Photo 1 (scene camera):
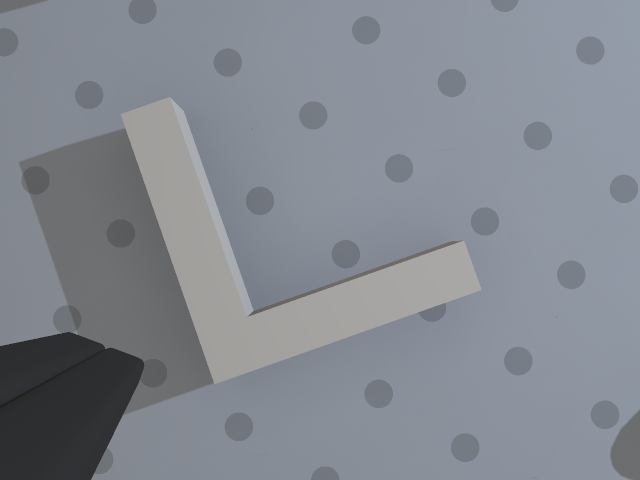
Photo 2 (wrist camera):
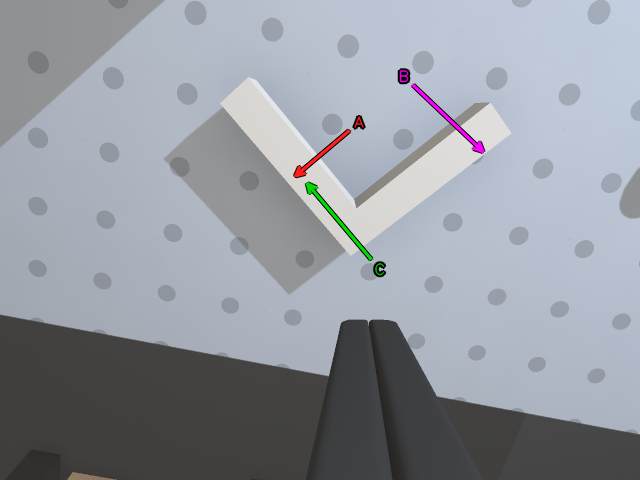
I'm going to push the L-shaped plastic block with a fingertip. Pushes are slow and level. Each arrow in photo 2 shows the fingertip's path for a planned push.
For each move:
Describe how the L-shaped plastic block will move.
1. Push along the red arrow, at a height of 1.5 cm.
It slides, and turns counterclockwise by about 15° (seen from above).
